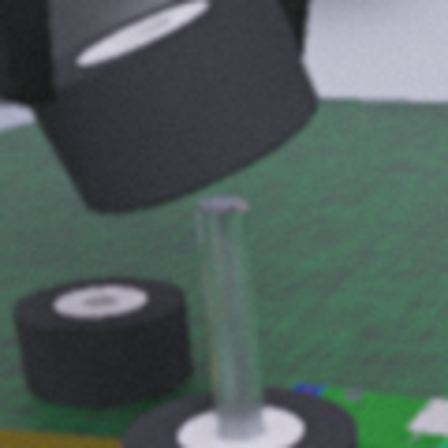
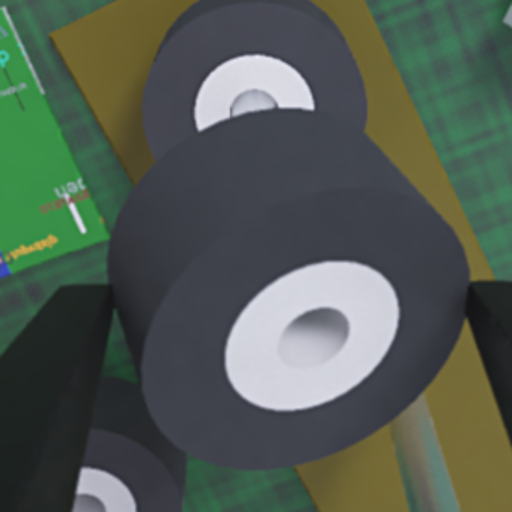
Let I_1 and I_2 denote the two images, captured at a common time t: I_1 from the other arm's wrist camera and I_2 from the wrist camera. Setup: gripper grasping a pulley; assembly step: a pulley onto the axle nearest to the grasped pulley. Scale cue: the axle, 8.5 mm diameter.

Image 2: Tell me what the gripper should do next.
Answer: Swing the pulley's back end 18 deg left and 12 deg closer to the camera, pivoting on its leading end. Shift the pulley 0.32 cm closer to the camera. Then push it straight on.
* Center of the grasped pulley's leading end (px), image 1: (204, 153)
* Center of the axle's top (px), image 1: (221, 202)
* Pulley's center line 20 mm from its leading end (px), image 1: (144, 33)
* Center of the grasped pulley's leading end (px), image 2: (257, 240)
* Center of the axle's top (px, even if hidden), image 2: (257, 197)
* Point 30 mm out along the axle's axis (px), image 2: (260, 299)
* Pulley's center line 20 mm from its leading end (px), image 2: (313, 336)
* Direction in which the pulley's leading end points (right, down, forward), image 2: [-0.32, -0.44, 0.84]
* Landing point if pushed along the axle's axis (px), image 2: (256, 217)
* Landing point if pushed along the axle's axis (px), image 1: (208, 199)
